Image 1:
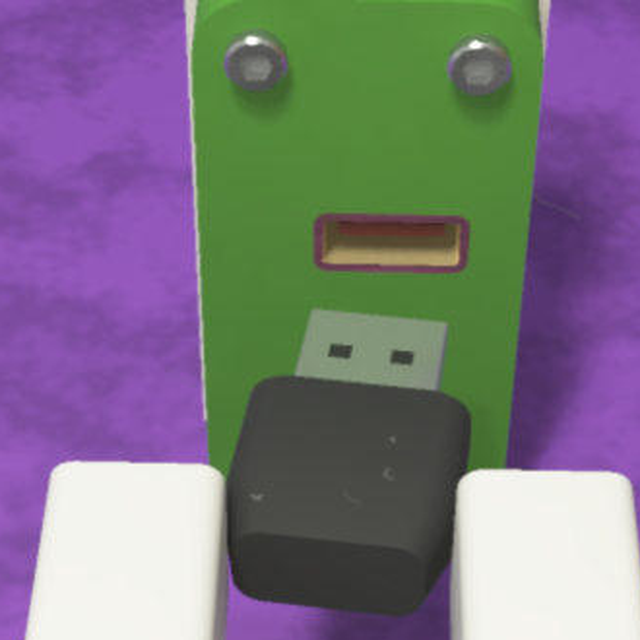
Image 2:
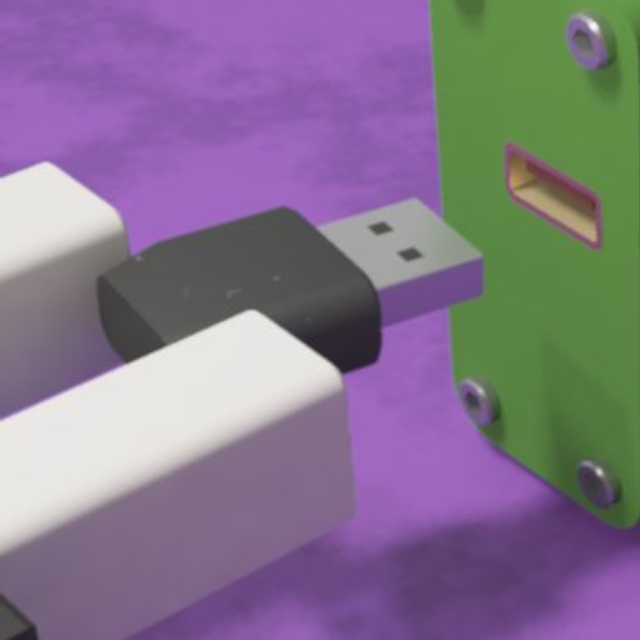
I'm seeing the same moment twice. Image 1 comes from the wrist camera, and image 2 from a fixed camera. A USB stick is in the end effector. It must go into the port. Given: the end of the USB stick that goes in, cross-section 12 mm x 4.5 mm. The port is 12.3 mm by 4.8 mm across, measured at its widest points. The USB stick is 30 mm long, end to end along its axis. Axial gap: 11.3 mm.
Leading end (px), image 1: (379, 334)
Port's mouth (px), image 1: (391, 243)
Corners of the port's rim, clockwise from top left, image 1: (323, 220), (460, 223), (457, 265), (323, 263)
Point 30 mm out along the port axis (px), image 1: (392, 473)
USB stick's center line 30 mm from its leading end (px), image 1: (328, 570)
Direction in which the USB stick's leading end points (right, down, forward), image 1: [0.14, -0.69, 0.71]
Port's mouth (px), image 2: (552, 195)
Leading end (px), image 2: (450, 245)
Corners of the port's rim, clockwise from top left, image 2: (509, 148), (595, 199), (596, 243), (511, 191)
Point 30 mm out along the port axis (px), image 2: (285, 317)
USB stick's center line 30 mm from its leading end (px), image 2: (141, 341)
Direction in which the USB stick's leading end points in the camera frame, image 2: [0.78, -0.30, 0.55]
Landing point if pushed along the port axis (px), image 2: (545, 202)
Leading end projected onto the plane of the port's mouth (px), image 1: (379, 253)
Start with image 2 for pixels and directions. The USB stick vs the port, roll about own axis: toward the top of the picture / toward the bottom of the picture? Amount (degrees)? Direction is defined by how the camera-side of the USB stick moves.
0 degrees
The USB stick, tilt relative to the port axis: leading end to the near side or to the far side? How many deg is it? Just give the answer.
Near side, 4 degrees
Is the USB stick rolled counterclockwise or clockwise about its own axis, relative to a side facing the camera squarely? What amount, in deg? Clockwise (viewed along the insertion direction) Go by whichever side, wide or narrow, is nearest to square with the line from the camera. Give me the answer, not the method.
Clockwise, 35 degrees
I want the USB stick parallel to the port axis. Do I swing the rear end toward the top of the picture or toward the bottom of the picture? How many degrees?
Down, 7 degrees
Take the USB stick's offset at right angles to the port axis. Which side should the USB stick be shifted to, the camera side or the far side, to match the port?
The camera side, 1.6 mm.
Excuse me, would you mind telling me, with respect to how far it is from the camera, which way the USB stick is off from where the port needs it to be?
Too far from the camera
